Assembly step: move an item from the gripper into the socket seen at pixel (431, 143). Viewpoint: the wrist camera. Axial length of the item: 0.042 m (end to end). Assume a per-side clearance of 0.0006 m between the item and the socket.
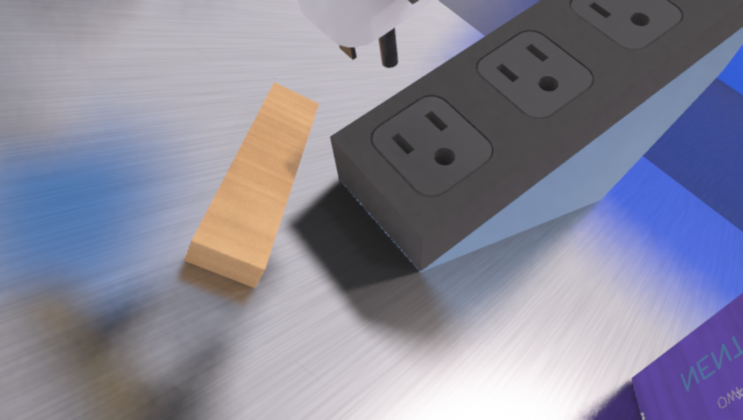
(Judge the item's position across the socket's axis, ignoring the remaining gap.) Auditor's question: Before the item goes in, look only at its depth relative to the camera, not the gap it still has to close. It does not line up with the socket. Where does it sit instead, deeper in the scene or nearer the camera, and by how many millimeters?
Deeper in the scene, 20.8 mm
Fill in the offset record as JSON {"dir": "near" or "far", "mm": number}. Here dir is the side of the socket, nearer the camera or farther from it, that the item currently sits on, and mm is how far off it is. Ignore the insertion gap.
{"dir": "far", "mm": 20.8}
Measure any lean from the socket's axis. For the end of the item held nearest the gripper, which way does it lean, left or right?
left
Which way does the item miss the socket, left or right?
left
